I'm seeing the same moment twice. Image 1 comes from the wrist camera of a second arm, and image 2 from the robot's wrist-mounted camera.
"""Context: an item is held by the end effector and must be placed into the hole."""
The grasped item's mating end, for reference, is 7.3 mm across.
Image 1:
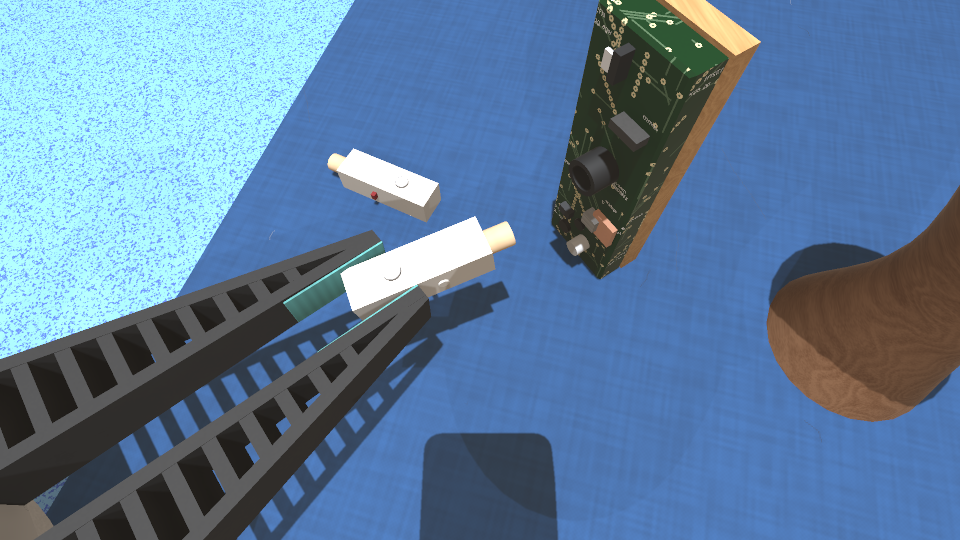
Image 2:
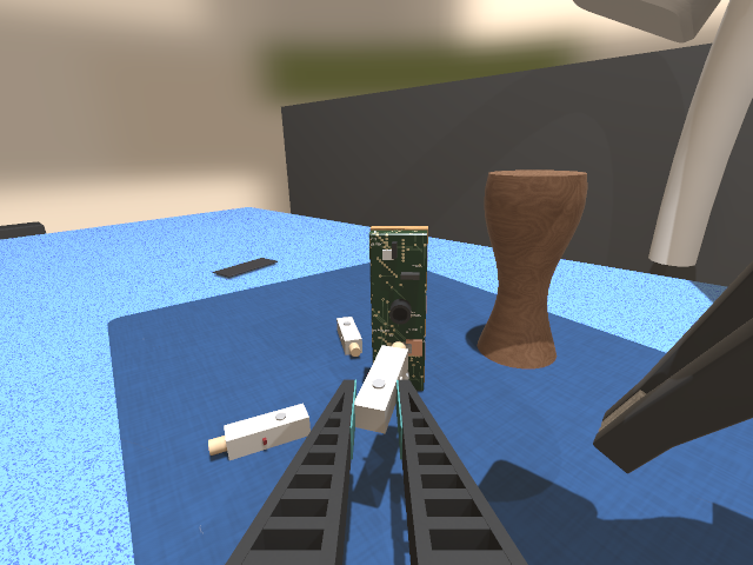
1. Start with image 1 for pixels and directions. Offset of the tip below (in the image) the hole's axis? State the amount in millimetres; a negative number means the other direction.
3.4
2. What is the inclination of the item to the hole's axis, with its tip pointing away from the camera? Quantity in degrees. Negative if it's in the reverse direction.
-10
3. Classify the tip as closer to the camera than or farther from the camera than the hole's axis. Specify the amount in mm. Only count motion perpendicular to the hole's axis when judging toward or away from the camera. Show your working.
Image 1: tip at (510, 232), hole at (581, 178)
Image 2: tip at (399, 347), hole at (400, 314)
Let g be the gap along the axis, d the offset away from image 1's camera, and s the offset downward in image 1
s ≈ 3.4 mm
In image 1 it looks 24.3 mm out along the axis: 0.88 g + 0.48 d - 0.01 s = 24.3
In image 2 it looks 16.0 mm out along the axis: 0.41 g + 0.86 d + 0.31 s = 16.0
Solving: g = 24.6 mm, d = 5.7 mm
So: farther, 5.7 mm
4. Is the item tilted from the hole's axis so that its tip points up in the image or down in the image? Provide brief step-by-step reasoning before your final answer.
Tip at (510, 232)
30 mm back along its center line: (413, 273)
If it were straight, that would be at (419, 285)
The difference has a component of 14.0 px up in the image
At about 3.62 px/mm, that's 14.0 / 3.62 = 3.9 mm
Its back end leans asin(3.9 / 30) = 7° that way, so its tip points down in the image
So: down
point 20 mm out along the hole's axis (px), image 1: (524, 211)
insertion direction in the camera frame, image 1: [0.84, -0.49, 0.24]
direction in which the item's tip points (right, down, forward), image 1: [0.92, -0.38, 0.07]
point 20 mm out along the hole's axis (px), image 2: (398, 331)
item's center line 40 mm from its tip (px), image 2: (375, 404)
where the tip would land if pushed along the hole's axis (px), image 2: (401, 325)
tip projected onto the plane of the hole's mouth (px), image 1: (578, 193)
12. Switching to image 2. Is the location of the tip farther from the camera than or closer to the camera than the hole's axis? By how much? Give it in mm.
farther, 6.4 mm
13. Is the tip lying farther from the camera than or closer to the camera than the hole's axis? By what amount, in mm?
farther, 6.4 mm
